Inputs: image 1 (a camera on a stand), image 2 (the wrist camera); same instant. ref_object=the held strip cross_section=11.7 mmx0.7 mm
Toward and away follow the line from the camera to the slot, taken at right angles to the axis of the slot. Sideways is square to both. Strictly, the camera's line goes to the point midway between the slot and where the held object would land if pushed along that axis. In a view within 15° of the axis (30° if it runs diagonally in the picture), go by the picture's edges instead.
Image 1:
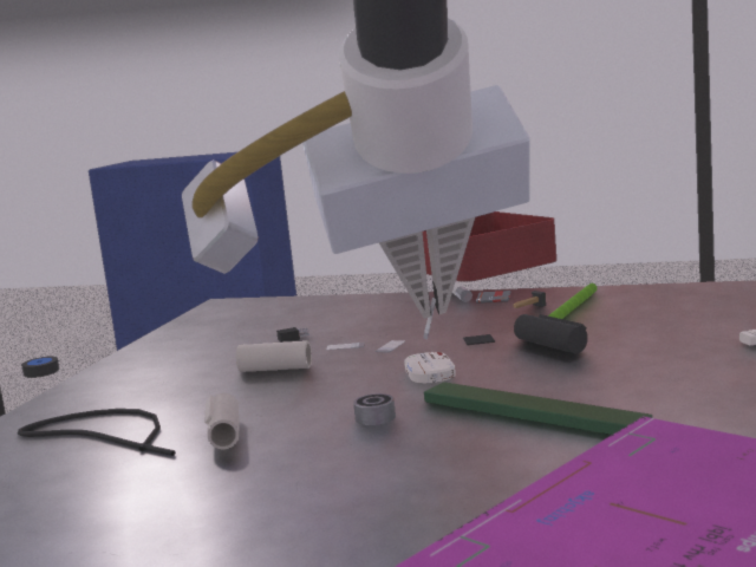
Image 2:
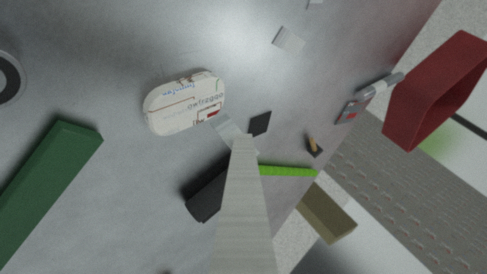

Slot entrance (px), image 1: (433, 356)
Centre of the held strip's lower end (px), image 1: (425, 338)
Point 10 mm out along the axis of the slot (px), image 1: (431, 342)
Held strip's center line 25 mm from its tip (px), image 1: (433, 303)
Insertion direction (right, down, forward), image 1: [0.10, 0.97, 0.21]
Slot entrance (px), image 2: (207, 108)
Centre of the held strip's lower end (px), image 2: (217, 118)
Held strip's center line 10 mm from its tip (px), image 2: (229, 132)
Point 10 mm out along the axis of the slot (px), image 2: (216, 119)
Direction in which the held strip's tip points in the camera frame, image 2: [-0.64, -0.75, 0.17]
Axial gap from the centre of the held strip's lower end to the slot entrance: 13.7 mm
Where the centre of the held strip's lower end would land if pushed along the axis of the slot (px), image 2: (204, 103)
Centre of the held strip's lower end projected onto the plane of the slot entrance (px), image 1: (427, 357)

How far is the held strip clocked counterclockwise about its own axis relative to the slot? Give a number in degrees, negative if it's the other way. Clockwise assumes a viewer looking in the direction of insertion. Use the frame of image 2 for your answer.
0

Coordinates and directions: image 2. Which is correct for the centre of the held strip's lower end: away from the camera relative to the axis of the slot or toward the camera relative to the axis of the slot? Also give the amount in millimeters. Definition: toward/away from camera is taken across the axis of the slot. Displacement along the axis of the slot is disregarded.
Toward, 4.9 mm

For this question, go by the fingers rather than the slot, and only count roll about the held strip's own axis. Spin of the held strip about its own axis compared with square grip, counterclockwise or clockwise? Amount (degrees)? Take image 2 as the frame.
Counterclockwise, 4°

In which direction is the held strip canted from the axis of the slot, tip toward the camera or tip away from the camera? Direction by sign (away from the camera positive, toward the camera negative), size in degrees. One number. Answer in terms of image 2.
-22

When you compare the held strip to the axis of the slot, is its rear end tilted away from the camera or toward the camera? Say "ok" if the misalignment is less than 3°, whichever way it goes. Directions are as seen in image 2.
Away

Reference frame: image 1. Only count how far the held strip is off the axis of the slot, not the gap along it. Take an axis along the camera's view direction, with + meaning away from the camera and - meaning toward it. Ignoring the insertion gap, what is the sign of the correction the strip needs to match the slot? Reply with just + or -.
+
